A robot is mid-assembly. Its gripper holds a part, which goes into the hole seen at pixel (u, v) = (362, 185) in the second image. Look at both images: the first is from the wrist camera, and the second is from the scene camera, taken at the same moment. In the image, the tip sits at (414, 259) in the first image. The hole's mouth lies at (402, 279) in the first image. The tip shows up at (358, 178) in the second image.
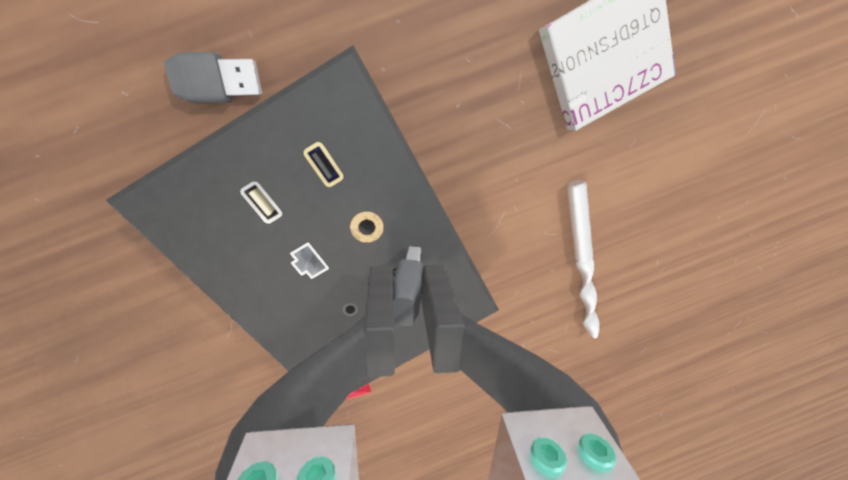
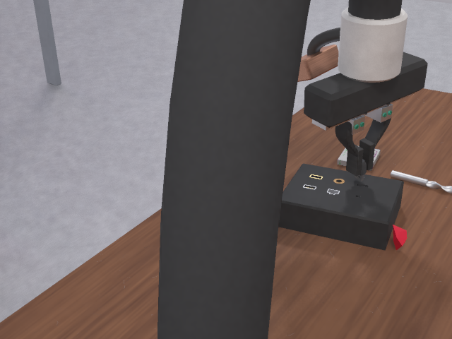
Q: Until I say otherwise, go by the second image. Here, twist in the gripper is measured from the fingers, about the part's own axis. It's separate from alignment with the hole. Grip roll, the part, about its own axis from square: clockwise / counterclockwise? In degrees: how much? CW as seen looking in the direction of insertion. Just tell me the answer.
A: Counterclockwise, 1 deg
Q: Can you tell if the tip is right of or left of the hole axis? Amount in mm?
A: Left, 5.3 mm
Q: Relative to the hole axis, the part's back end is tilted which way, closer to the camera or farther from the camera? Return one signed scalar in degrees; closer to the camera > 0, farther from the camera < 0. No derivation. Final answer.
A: 17
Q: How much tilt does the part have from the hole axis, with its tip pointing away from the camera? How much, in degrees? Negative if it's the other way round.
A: 17
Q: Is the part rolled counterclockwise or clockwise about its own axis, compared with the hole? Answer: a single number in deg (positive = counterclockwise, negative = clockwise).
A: -31
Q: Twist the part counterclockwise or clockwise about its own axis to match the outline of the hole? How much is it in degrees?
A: Counterclockwise, 31 deg
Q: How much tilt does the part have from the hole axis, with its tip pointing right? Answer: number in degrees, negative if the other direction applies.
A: 2
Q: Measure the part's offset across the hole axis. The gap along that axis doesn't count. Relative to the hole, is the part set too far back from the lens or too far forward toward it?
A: Too far back from the lens, 10.2 mm.
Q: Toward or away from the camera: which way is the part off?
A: Away from the camera
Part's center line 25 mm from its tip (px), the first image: (405, 301)
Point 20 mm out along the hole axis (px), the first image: (408, 306)
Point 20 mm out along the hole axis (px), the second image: (364, 169)
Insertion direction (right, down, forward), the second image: [0.02, 0.88, 0.47]
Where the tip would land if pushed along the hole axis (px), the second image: (358, 180)
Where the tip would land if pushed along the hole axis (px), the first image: (413, 255)
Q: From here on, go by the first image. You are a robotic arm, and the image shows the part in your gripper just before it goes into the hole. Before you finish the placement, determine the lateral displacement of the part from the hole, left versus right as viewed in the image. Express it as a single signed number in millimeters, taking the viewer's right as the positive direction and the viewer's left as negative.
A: +6.7 mm
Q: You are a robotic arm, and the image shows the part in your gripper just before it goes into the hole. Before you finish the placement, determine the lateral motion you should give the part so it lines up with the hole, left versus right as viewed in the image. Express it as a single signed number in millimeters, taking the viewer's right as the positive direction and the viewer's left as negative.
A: -6.7 mm
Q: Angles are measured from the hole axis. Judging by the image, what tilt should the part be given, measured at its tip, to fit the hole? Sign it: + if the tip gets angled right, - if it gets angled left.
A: -16°
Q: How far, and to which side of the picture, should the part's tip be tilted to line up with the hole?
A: 16° to the left
